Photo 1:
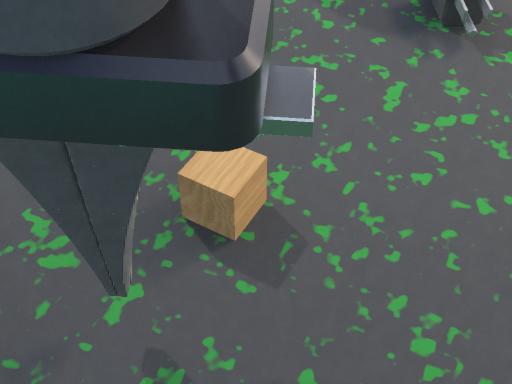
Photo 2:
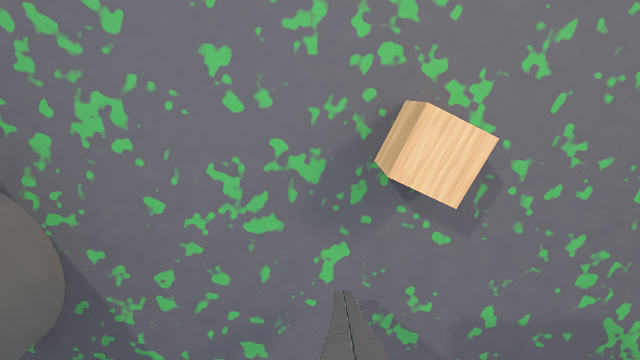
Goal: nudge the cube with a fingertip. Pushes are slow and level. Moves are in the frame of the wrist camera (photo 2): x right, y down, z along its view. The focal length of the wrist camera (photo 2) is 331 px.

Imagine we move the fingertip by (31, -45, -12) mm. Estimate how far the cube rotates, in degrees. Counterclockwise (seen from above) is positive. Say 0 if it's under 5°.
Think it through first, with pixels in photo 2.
The push goes from (342, 298) to (435, 180).
In photo 2, it goes mostly up.
The center of mass is at (429, 150). Projected to the push's height, it's at (434, 153).
The push's line passes right of the center of mass.
Pushing up, right of the center of mass, turns it counterclockwise.
Answer: 22

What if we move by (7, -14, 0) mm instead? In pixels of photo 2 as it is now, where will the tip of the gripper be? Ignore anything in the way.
(360, 261)

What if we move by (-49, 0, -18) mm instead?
(192, 318)

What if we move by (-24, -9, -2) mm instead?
(277, 274)
